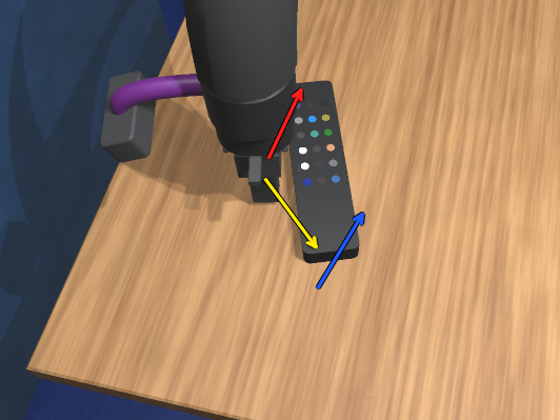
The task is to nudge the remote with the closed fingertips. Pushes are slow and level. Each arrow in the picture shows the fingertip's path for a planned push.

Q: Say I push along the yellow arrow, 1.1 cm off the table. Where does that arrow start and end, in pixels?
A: From [265, 179] to [315, 246]

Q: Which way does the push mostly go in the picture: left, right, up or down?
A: down

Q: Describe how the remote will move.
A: It slides, and turns counterclockwise by about 10° (seen from above).
